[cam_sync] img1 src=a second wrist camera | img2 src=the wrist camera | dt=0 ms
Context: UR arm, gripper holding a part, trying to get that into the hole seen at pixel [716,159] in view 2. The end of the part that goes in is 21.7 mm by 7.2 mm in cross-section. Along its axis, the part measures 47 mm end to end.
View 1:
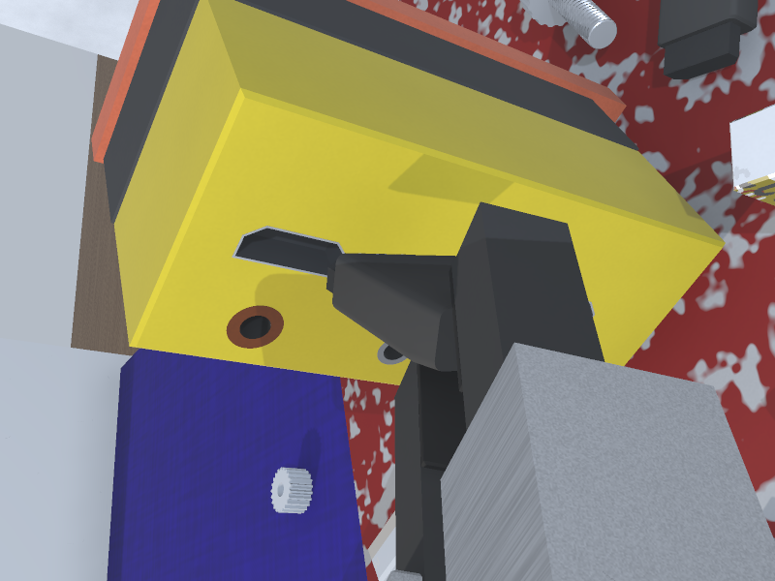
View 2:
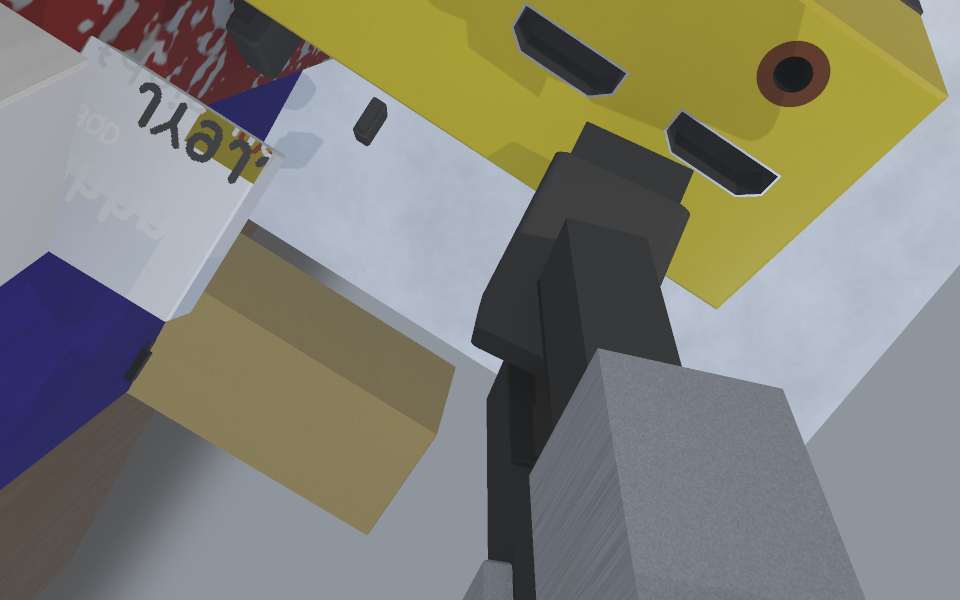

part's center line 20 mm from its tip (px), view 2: (595, 239)
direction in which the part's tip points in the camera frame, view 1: [-0.42, -0.24, 0.87]
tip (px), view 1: (378, 271)
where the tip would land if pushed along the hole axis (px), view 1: (367, 247)

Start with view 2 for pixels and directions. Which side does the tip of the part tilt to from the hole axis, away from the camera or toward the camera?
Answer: toward

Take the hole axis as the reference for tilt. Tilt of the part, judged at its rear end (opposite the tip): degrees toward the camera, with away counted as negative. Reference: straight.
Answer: -25°

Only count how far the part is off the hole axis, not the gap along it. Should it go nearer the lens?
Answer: No

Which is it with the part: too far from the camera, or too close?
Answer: Too close to the camera, 1.5 mm.
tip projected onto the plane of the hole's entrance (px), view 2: (641, 136)
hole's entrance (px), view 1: (294, 251)

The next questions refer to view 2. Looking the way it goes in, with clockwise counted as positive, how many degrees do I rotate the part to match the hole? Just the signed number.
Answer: +12

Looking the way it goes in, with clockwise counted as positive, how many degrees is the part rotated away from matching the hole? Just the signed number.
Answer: -12
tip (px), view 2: (635, 155)

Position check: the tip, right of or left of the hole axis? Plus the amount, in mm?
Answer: 15.0 mm left

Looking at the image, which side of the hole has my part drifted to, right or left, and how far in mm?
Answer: Left, 15.0 mm
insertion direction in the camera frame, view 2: [0.30, -0.59, 0.75]

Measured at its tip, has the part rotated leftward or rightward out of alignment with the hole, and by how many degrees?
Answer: Rightward, 8°
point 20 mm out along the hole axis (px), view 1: (319, 318)
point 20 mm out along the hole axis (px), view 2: (708, 211)
